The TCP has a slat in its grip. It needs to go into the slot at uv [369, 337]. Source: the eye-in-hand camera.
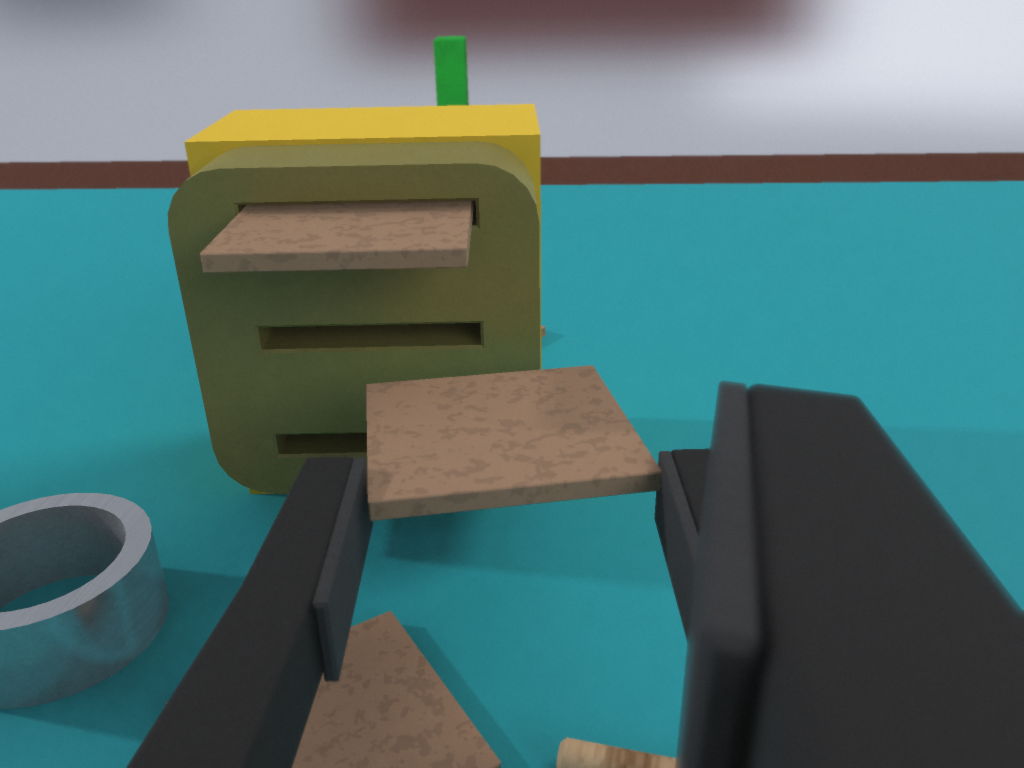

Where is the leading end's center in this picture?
(481, 382)
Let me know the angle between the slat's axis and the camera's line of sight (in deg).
24.1°
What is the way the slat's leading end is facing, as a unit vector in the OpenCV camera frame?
[-0.16, -0.39, 0.91]
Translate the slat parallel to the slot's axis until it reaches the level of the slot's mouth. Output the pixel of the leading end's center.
(483, 352)
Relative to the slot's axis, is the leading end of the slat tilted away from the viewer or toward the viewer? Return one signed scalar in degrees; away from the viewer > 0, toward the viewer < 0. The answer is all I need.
5.4
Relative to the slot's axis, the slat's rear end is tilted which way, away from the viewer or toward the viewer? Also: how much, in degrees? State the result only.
toward, 5.4°
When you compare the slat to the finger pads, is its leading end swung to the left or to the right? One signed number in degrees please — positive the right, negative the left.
-8.5
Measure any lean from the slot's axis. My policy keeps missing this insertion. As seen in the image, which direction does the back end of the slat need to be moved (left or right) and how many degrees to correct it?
Left, 7.5 degrees
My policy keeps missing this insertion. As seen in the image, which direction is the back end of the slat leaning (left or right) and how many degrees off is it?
Right, 7.5 degrees
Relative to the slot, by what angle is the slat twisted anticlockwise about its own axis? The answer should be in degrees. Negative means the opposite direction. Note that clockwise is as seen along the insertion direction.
0.0
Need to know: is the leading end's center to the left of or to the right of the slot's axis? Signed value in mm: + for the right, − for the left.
21.6
